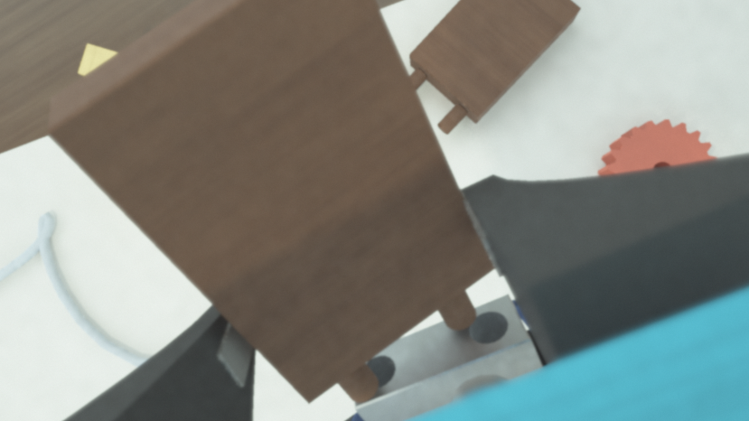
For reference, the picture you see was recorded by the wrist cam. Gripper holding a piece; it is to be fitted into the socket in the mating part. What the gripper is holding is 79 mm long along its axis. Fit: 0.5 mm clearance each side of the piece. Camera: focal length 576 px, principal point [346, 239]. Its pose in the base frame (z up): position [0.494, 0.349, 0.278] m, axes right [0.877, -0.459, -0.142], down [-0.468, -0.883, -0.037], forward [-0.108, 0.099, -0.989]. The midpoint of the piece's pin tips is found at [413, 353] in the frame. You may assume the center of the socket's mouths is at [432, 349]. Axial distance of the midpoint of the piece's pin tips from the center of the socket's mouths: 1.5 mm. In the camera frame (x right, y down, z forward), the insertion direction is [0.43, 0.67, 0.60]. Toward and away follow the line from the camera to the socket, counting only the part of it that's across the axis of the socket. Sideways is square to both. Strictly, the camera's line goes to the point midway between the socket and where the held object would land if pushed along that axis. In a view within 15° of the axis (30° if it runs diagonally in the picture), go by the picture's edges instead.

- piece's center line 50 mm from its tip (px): [297, 182]
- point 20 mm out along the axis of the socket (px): [396, 291]
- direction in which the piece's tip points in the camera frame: [0.44, 0.67, 0.60]
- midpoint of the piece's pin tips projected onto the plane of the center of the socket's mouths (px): [415, 357]

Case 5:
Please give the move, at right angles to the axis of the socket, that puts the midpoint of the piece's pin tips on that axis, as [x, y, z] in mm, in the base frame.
[3.9, -0.2, 0.2]

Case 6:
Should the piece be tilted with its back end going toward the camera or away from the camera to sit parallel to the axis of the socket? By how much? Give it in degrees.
0°

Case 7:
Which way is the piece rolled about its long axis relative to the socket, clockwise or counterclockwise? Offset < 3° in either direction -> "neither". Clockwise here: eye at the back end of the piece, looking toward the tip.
counterclockwise

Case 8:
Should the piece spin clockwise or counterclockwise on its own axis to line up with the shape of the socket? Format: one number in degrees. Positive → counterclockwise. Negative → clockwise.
-17

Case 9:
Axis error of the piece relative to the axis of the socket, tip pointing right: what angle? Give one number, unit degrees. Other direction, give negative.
1

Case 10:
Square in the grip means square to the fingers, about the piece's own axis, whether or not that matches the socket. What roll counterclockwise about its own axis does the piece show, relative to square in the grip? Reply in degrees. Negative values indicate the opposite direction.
17

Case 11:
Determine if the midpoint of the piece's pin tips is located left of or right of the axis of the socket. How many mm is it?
left, 3.8 mm

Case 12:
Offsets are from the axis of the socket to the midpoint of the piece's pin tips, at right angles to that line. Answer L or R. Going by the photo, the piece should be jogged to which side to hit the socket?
R

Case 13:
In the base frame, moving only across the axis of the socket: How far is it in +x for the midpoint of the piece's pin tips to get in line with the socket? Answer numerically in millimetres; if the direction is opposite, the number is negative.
3.9

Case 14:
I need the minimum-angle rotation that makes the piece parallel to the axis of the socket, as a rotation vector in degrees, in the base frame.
[0, 0, 0]
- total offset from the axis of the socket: 3.9 mm
